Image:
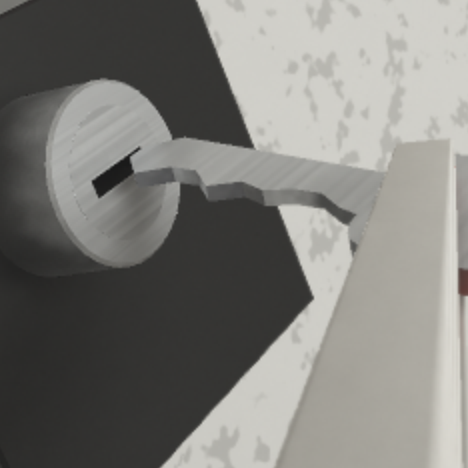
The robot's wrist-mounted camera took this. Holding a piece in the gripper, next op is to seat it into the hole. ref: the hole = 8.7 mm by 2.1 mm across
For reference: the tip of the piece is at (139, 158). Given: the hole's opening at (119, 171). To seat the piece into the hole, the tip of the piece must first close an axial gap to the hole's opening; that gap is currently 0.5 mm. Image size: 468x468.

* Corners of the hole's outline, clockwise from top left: (90, 181), (139, 145), (147, 163), (98, 199)
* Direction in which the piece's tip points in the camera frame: [-0.87, -0.11, 0.47]
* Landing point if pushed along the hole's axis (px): (135, 159)
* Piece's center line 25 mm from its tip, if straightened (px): (331, 123)
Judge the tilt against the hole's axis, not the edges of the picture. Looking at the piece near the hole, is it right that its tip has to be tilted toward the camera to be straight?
Yes
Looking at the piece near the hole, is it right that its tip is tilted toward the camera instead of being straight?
No
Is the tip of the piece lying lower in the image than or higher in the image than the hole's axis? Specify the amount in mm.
Higher, 1.0 mm
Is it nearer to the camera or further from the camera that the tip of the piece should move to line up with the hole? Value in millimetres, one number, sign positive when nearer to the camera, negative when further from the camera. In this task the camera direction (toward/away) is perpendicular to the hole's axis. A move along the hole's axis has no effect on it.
+2.8
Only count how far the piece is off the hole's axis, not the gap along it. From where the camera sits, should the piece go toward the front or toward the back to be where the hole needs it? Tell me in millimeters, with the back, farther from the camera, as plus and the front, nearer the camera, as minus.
-2.8 mm
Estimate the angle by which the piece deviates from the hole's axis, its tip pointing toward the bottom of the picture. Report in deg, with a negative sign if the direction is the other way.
-16
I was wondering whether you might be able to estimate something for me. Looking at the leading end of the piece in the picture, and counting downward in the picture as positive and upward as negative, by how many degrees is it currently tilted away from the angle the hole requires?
-16°
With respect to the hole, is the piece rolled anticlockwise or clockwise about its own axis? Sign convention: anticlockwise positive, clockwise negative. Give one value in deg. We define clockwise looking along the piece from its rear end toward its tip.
+3
